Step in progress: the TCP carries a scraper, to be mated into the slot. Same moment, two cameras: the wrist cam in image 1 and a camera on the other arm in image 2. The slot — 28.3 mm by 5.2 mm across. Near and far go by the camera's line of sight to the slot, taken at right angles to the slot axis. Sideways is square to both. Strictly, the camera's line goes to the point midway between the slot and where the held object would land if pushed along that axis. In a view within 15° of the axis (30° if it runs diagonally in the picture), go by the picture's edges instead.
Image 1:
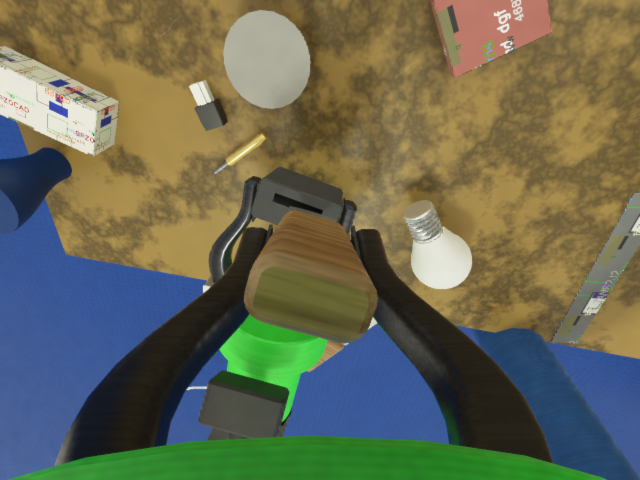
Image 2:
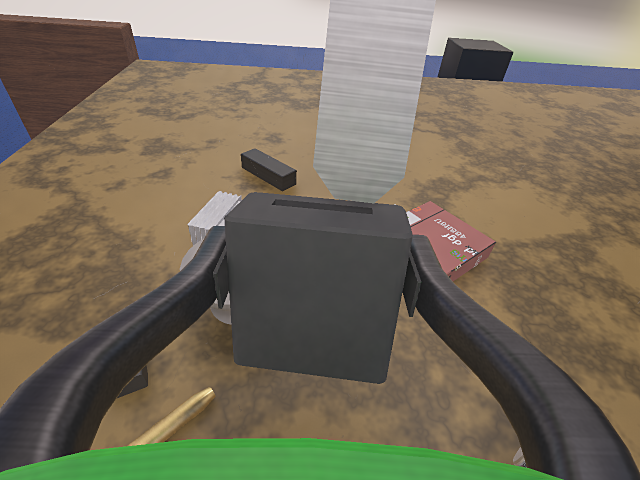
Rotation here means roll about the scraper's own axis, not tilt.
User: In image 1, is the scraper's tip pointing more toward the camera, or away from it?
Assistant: Away

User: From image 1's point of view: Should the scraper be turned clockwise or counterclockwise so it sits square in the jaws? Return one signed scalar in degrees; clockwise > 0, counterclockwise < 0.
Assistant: -16

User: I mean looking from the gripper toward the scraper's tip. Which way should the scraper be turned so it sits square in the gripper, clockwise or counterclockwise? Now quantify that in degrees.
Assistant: Counterclockwise, 16°

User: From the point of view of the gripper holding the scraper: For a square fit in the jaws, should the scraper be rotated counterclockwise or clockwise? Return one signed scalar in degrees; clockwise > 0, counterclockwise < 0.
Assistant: -16
